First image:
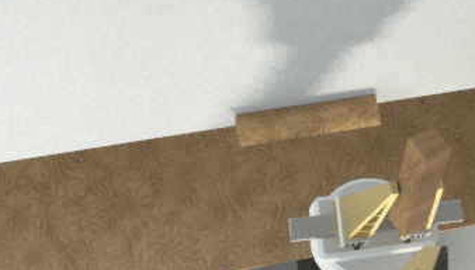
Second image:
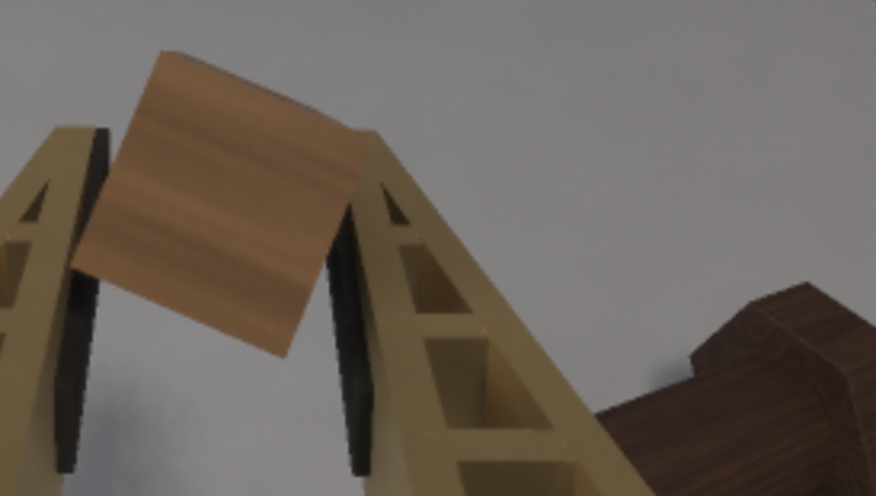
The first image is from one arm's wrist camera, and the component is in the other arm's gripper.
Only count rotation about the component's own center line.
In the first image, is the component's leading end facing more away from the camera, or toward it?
Toward
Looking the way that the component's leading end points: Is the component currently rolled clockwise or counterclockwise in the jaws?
Clockwise
